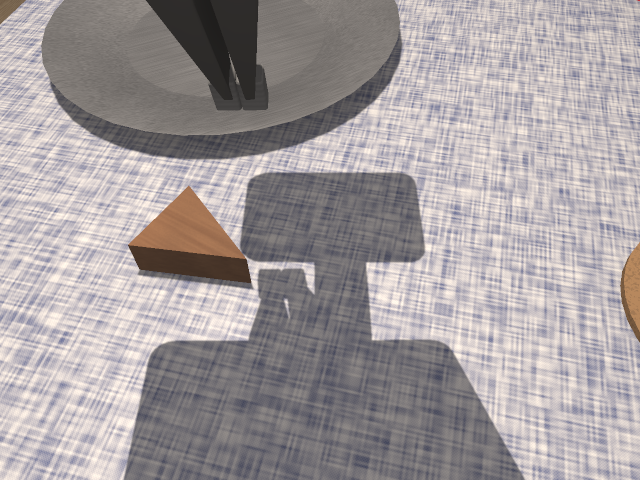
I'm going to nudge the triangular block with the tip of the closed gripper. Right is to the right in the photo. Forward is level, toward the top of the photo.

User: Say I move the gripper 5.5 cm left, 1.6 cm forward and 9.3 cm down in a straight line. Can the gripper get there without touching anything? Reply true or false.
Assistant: false
